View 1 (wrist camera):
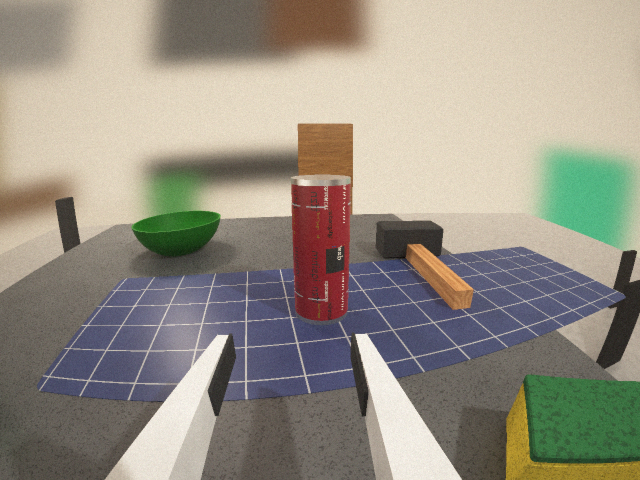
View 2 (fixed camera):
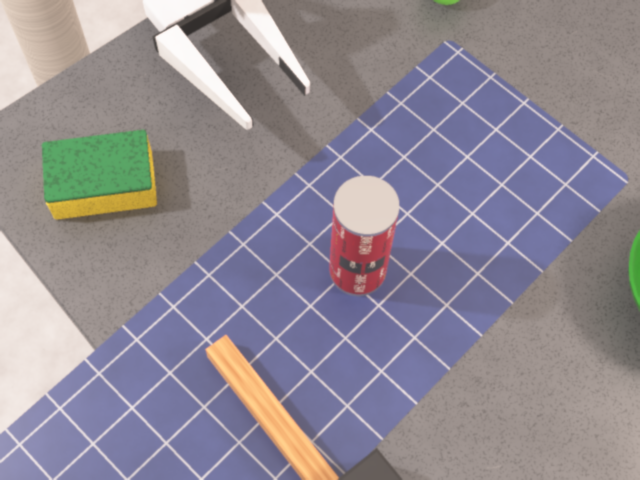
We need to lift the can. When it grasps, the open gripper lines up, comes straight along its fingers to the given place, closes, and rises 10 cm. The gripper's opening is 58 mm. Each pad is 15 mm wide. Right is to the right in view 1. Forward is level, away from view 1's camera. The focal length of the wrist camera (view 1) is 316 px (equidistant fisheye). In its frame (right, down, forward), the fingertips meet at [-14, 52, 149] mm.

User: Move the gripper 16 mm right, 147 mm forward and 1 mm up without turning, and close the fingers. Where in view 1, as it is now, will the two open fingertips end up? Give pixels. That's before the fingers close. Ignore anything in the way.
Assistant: [291, 250] and [354, 249]

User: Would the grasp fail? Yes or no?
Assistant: No

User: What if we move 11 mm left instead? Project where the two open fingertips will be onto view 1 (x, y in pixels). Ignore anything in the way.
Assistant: [214, 344] and [328, 345]

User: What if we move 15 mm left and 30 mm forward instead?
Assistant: [222, 314] and [320, 314]
